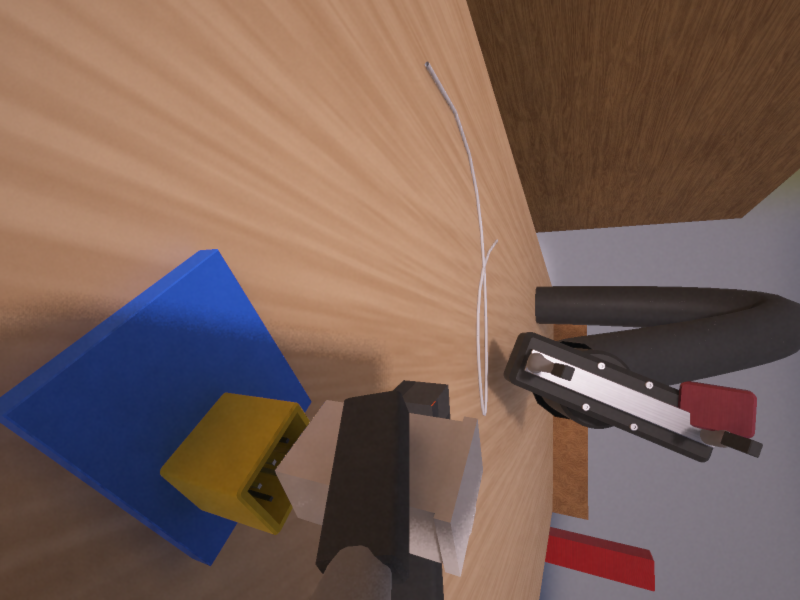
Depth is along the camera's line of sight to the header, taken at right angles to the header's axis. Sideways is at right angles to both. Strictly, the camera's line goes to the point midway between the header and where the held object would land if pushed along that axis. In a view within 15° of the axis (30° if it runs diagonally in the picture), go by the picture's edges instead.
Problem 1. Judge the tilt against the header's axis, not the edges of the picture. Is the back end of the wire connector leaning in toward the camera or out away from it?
away
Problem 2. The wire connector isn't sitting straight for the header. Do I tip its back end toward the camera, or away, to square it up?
Toward
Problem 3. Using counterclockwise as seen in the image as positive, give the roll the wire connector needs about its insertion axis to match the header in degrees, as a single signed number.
9
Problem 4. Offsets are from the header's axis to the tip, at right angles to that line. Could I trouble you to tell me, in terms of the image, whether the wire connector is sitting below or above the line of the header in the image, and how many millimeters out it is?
Above, 2.4 mm
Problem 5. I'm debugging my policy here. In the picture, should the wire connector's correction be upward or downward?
Downward
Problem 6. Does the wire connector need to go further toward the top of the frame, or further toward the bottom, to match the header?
Further toward the bottom
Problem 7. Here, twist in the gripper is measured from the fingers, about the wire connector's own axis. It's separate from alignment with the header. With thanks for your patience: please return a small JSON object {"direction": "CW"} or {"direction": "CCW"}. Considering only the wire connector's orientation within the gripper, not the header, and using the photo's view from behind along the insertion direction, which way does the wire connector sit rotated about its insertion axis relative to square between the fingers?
{"direction": "CW"}
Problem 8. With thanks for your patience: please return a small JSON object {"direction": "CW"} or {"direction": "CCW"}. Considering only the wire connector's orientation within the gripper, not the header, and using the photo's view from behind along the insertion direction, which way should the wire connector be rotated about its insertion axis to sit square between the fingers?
{"direction": "CCW"}
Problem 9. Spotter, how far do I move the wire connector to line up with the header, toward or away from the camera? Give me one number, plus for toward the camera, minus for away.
-3.5 mm
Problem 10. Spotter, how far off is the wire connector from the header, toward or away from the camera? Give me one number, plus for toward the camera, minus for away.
+3.5 mm
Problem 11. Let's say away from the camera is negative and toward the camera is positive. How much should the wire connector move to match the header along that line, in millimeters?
-3.5 mm
